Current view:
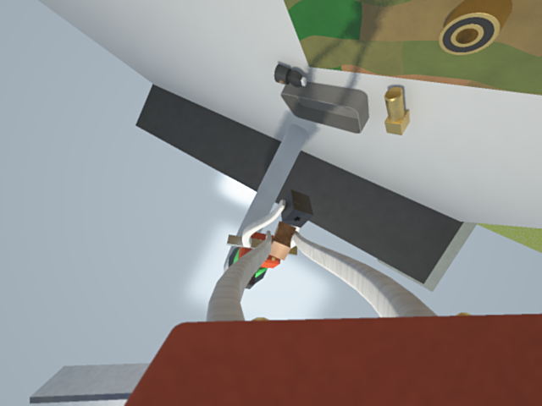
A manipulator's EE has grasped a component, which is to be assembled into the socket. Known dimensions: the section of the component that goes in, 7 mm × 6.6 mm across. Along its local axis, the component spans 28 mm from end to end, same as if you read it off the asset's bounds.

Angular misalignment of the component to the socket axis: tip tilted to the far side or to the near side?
far side

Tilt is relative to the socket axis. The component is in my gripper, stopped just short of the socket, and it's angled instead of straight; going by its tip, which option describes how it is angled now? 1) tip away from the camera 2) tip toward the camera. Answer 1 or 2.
1

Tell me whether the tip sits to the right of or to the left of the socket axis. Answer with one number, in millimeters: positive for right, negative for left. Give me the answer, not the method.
-9.5

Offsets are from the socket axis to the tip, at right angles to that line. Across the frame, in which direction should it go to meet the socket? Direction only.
right

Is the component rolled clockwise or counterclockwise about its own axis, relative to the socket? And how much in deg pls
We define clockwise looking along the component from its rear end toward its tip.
Hard to tell from this view: probably between 21 degrees clockwise and 26 degrees counterclockwise. I'd look again from closer, or from another side.

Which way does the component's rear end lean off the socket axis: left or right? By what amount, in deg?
left, 17 degrees

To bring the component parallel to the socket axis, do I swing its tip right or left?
left
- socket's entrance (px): (297, 219)
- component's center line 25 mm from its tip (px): (279, 247)
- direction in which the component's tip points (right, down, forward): [0.30, -0.59, 0.75]
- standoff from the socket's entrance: 5.7 mm
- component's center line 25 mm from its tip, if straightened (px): (289, 251)
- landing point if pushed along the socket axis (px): (286, 220)
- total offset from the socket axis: 9.5 mm
